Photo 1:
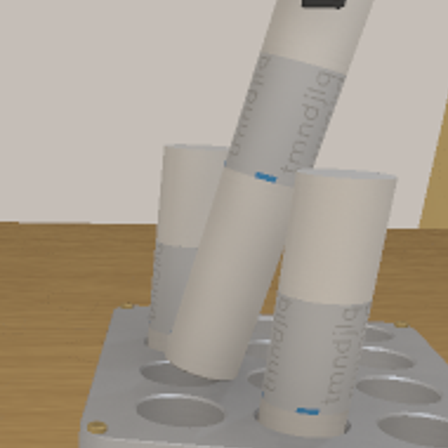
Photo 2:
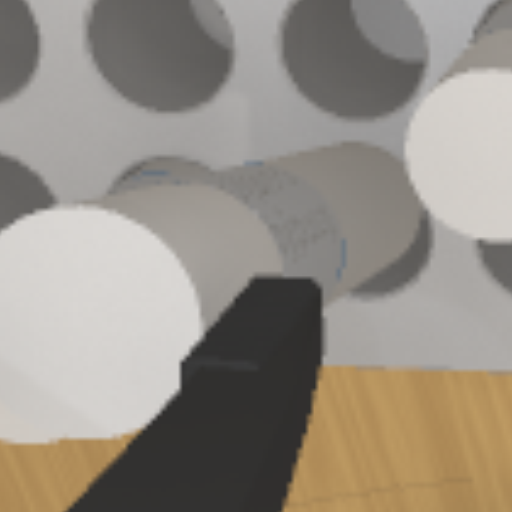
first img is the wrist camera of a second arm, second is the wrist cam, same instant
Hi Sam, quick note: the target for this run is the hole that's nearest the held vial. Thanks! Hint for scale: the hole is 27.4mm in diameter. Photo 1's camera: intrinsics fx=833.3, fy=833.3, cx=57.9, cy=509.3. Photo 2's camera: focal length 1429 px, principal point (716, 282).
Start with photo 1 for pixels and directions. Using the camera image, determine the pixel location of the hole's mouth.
(180, 372)
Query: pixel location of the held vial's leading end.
(199, 367)
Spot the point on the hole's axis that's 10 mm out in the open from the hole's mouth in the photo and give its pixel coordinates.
(183, 344)
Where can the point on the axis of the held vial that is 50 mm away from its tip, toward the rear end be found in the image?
(249, 221)
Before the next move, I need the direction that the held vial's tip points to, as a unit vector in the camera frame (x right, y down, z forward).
[-0.24, 0.85, 0.47]
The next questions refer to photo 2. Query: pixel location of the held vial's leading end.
(356, 207)
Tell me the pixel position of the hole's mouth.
(361, 233)
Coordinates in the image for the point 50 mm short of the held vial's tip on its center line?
(284, 238)
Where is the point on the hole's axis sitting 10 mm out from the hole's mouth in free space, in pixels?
(349, 250)
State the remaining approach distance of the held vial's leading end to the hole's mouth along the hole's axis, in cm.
0.25 cm
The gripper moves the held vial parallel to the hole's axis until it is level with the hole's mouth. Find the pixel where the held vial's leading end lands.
(359, 203)
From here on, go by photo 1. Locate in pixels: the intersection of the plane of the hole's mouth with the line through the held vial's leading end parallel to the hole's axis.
(199, 374)
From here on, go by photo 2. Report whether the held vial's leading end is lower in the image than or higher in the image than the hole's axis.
higher
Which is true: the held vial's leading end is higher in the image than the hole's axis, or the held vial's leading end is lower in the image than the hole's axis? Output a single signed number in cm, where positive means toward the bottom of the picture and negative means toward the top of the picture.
-0.64
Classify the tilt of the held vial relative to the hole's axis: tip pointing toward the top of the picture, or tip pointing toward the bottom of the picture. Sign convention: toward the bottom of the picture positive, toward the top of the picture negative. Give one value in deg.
+12
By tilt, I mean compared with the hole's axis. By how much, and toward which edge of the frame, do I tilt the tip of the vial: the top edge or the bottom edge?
12° toward the top edge
